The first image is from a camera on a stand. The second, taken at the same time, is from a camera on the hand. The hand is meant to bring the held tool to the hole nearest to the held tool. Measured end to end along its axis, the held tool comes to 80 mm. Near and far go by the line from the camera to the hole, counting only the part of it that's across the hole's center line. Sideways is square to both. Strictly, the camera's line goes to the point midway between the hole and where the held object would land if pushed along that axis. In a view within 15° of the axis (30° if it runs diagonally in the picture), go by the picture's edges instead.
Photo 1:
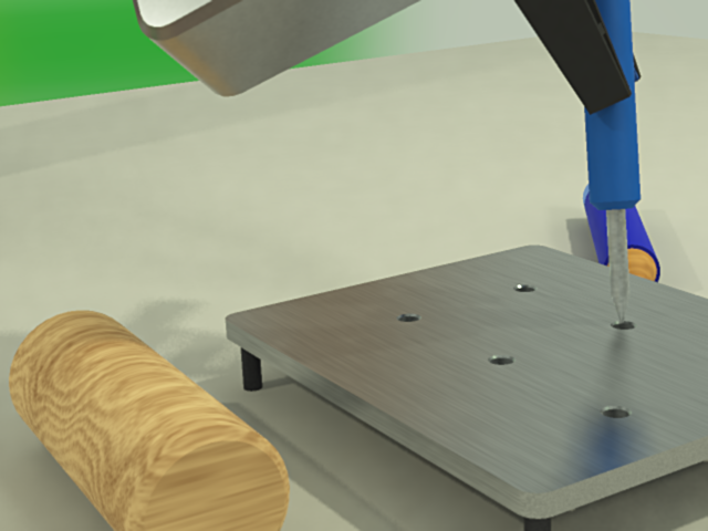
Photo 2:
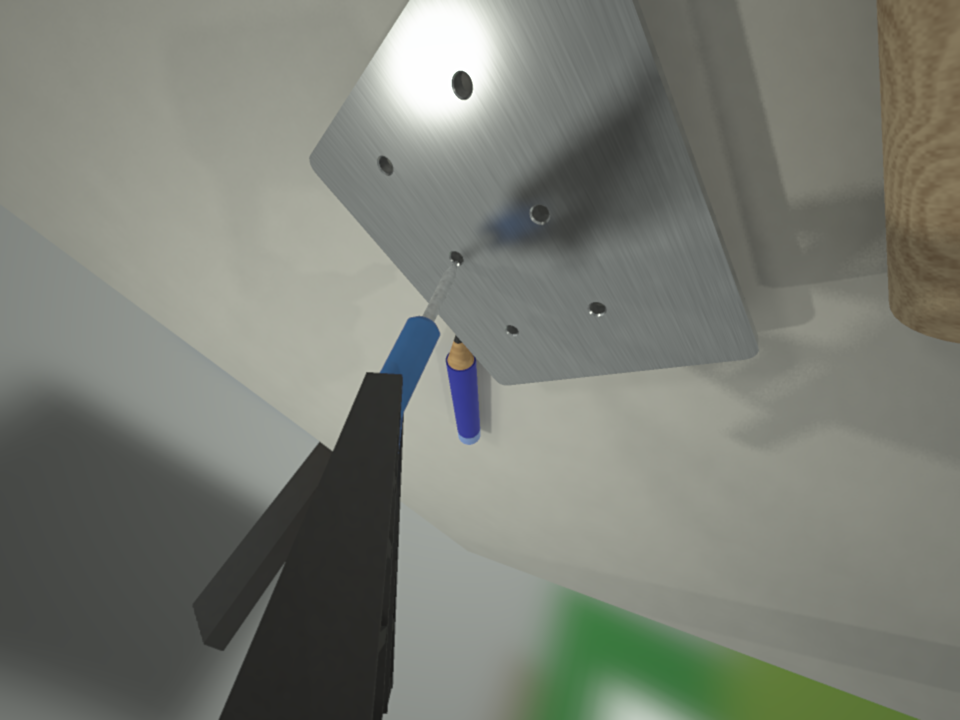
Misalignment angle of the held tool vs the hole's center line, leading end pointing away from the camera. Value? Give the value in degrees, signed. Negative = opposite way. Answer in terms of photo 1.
-13

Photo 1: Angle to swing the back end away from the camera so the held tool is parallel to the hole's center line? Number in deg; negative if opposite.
-13

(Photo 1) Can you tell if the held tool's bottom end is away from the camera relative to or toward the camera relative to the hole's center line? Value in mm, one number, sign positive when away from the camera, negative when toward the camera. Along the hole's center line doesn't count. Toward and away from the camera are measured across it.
1
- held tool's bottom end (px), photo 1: [622, 322]
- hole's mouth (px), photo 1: [623, 325]
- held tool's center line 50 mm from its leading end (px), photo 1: [610, 114]
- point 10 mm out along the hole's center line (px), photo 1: [624, 285]
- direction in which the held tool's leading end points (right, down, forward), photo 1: [0.07, 1.00, 0.07]
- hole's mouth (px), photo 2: [456, 258]
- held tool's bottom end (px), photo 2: [456, 261]
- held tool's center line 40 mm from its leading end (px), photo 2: [410, 355]
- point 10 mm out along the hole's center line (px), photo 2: [443, 274]
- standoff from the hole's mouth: 0 mm
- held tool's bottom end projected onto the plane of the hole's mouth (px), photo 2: [457, 261]
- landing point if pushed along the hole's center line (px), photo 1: [622, 323]
